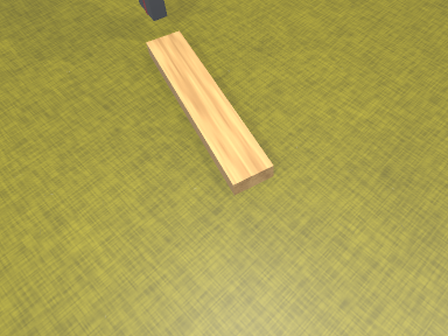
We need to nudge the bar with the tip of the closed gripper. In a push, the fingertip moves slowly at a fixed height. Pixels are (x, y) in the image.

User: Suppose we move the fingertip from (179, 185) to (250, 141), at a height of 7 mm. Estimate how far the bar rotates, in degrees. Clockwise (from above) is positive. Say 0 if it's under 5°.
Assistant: -21
